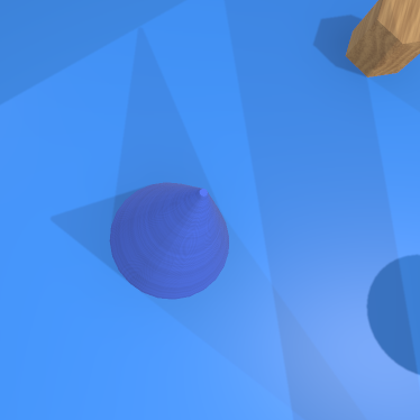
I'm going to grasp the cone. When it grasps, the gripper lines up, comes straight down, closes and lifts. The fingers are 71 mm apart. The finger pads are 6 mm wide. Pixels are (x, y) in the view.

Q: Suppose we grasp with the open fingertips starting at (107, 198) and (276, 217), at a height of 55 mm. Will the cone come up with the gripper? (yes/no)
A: yes
